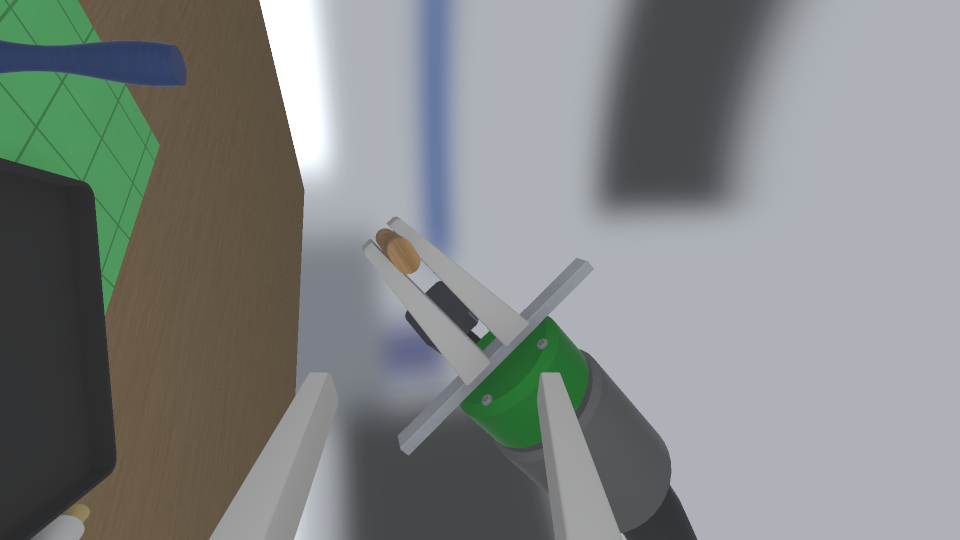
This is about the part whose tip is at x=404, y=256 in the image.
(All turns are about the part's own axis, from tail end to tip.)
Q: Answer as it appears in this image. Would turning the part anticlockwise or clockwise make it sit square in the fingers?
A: Anticlockwise

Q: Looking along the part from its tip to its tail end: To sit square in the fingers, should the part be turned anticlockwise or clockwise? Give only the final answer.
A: Anticlockwise

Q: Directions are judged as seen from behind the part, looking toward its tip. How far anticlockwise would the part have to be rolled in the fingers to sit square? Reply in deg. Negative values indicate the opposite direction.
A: -11
